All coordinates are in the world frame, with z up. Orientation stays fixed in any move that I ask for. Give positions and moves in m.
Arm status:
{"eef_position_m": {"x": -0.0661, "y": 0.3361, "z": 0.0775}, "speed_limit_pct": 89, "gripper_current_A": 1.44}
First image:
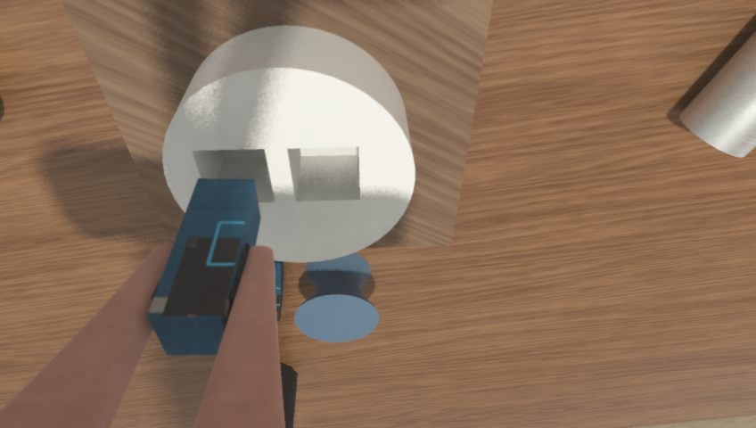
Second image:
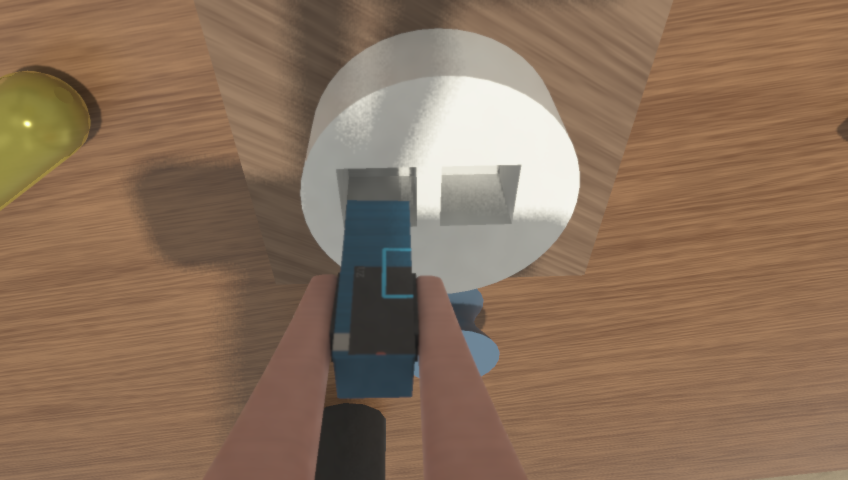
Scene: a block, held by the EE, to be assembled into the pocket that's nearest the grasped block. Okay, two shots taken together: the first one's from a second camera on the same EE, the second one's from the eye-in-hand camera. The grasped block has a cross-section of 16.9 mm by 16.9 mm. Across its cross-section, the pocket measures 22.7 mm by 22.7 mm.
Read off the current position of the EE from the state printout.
{"x": -0.0661, "y": 0.3361, "z": 0.0775}
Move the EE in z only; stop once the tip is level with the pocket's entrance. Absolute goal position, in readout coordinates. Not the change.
{"x": -0.0661, "y": 0.3361, "z": 0.0679}
